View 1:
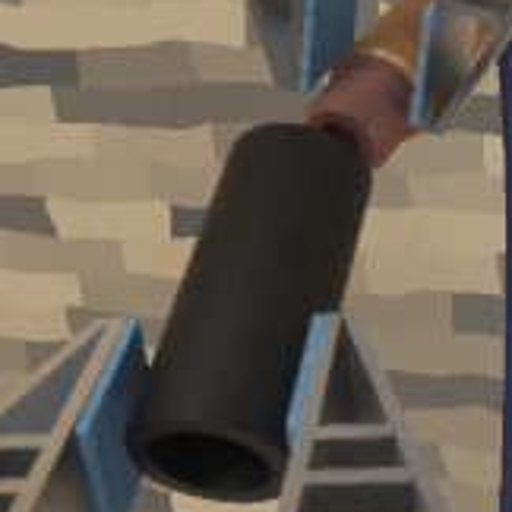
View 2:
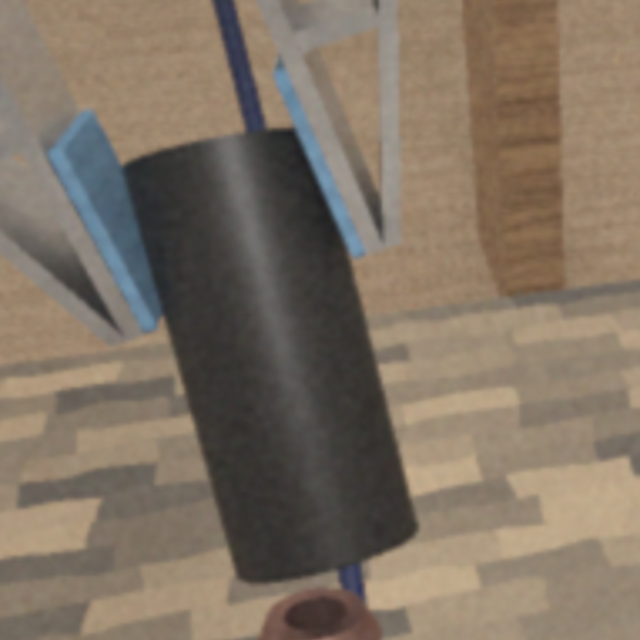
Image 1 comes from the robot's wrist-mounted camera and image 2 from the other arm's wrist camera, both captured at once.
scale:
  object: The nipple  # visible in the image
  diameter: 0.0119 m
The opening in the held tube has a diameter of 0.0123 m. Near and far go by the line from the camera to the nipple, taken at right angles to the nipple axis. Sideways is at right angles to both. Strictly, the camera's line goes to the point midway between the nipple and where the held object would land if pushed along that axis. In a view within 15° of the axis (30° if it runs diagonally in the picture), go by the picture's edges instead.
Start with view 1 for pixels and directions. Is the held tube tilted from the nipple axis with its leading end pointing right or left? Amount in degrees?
Left, 18.6°

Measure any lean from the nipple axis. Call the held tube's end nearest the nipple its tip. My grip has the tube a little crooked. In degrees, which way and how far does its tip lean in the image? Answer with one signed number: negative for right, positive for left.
18.6°

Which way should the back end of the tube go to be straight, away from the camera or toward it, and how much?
Toward the camera, 8.2 degrees.

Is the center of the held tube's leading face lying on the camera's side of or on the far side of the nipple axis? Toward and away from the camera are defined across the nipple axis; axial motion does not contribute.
Far side

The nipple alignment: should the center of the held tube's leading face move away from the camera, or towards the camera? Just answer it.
Towards

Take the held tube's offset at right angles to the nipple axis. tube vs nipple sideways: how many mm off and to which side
1.3 mm, left

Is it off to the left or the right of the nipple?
left
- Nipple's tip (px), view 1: (337, 144)
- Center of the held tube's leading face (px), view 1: (301, 170)
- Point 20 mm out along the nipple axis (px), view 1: (259, 235)
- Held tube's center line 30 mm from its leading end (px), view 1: (231, 395)
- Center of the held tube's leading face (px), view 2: (329, 554)
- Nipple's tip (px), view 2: (315, 613)
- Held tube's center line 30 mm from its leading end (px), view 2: (244, 233)
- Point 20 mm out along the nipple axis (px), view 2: (290, 420)
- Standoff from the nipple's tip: 6.0 mm
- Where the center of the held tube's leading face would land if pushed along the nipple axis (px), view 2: (336, 609)
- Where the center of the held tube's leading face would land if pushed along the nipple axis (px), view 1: (323, 145)

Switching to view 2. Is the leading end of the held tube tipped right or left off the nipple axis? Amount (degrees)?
Right, 7.4°
